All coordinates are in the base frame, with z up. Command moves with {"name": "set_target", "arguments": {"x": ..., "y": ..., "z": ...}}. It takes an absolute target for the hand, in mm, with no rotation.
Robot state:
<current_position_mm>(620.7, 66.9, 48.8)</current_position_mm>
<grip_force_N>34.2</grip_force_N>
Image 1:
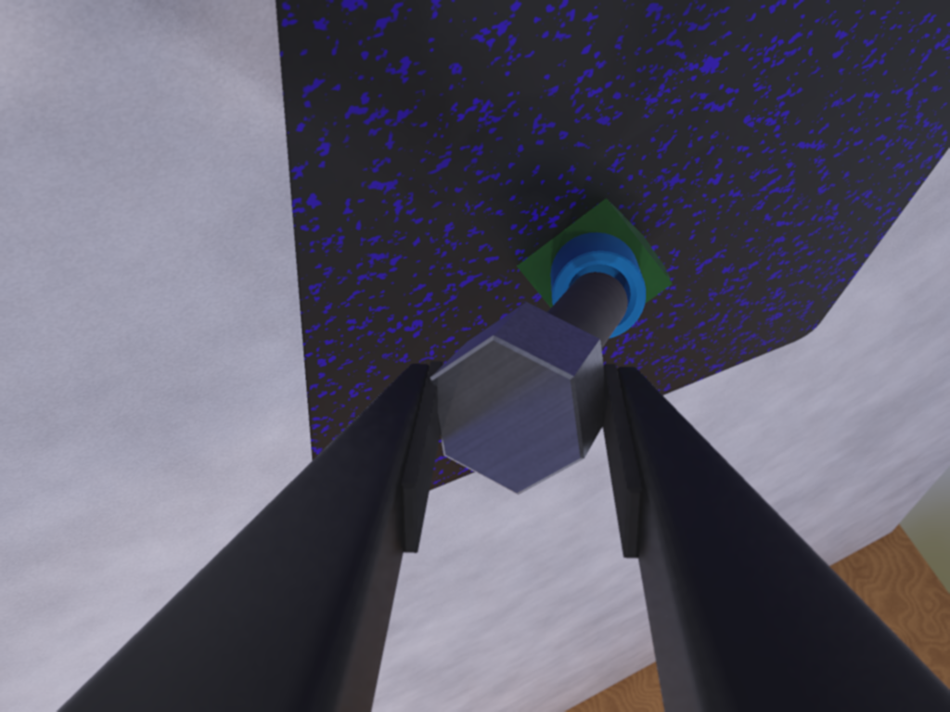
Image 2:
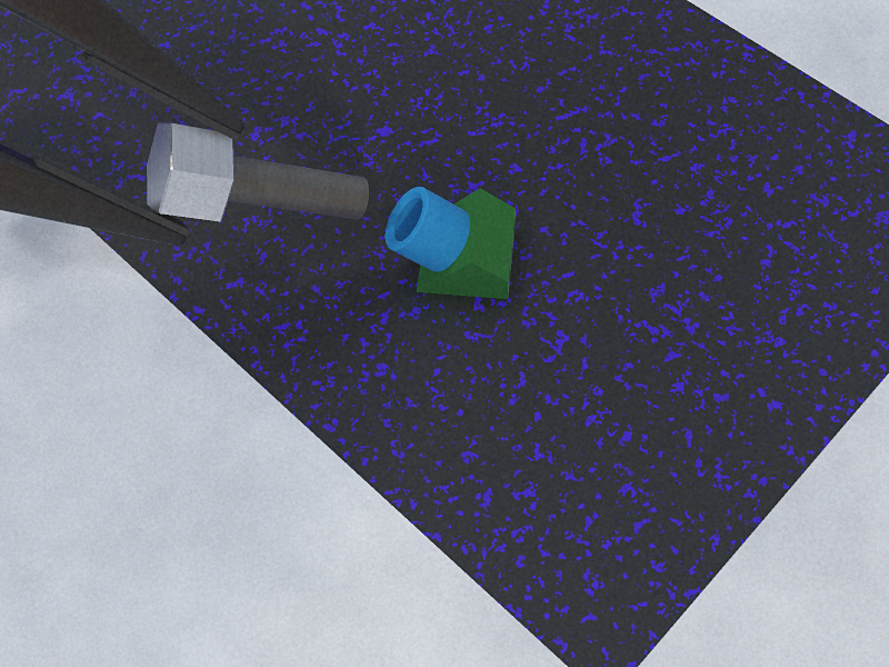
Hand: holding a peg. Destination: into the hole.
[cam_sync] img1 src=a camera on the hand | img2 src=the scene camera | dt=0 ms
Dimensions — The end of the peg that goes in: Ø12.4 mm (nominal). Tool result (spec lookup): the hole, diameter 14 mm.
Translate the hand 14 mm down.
{"name": "set_target", "arguments": {"x": 620.7, "y": 66.9, "z": 34.8}}
